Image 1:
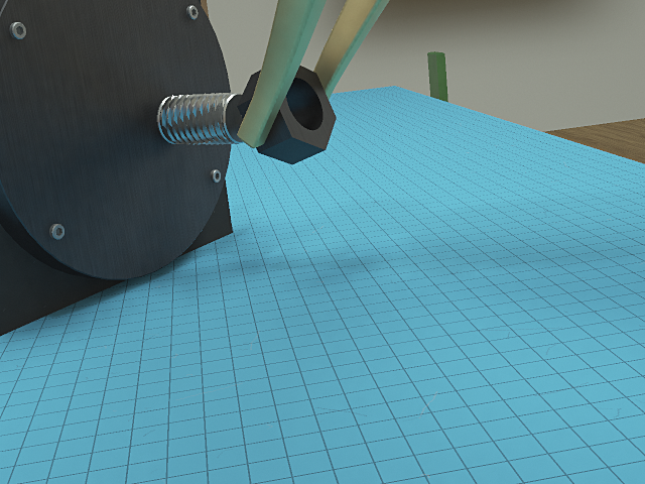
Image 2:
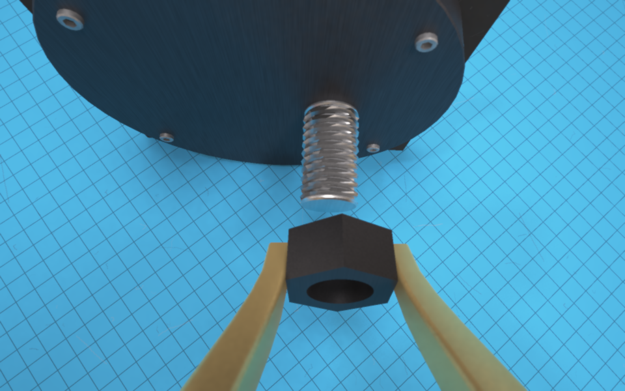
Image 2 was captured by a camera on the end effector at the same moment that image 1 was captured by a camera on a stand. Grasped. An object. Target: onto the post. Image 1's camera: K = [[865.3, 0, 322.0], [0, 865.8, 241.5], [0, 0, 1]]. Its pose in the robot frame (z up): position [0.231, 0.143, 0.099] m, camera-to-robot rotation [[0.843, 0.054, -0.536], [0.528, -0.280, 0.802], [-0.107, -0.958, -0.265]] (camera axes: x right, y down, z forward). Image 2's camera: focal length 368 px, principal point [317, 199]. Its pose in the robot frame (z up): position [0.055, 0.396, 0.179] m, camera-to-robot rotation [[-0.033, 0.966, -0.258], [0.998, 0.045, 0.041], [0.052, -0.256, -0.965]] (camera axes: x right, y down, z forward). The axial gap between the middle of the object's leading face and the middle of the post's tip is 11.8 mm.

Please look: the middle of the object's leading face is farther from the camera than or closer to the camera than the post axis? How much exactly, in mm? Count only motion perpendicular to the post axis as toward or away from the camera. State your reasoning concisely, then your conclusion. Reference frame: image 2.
Image 2: leading end at [338, 242], post at [328, 206]
Image 1: leading end at [271, 120], post at [240, 118]
Let g be the gap along the axis, d the offset away from image 2's camera, and s the offset to the right in image 2
s ≈ 3.6 mm
In image 2 it looks 12.0 mm out along the axis: 0.97 g + 0.24 d = 12.0
In image 1 it looks 1.2 mm across the axis (down is positive): 0.97 d - 0.24 s = 1.2
Solving: g = 11.8 mm, d = 2.1 mm
Final answer: farther, 2.1 mm
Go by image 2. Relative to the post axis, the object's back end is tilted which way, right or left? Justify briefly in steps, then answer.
Leading end at [338, 242]
10 mm back along its center line: [339, 270]
If it were straight, that would be at [338, 273]
The difference has a component of 1.1 px right
At about 3.13 px/mm, that's 1.1 / 3.13 = 0.4 mm
Its back end leans asin(0.4 / 10) = 2° that way, so its leading end points left
Final answer: right
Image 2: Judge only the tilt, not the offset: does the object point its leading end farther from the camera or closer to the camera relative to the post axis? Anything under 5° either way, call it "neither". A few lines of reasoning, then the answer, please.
If it were straight, the object would be seen about 82° from end-on
It's seen about 62° from end-on
Its back end leans 82 - 62 = 20° closer to the camera, so its leading end points farther from the camera
Final answer: farther
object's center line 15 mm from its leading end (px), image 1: [300, 106]
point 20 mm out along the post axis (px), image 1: [282, 117]
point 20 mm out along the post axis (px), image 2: [327, 266]
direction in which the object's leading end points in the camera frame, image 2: [0.01, -0.82, 0.57]
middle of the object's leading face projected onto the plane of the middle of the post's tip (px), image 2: [339, 208]
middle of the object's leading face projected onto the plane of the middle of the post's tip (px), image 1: [246, 121]
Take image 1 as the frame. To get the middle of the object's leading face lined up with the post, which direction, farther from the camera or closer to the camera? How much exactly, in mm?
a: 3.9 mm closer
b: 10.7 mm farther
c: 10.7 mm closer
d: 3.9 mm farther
a
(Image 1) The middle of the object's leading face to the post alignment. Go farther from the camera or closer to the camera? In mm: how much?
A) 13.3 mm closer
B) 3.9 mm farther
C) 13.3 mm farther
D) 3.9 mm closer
D
